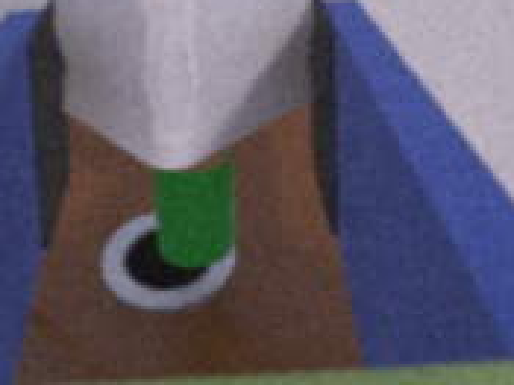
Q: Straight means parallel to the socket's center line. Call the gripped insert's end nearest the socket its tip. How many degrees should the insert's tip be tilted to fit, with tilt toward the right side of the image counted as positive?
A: 3°
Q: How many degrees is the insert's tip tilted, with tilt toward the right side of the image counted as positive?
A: -3°
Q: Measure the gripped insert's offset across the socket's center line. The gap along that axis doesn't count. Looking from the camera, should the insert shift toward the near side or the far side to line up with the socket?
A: Far side
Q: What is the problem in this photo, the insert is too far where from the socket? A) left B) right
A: B
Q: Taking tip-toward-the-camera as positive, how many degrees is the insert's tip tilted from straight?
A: 7 degrees
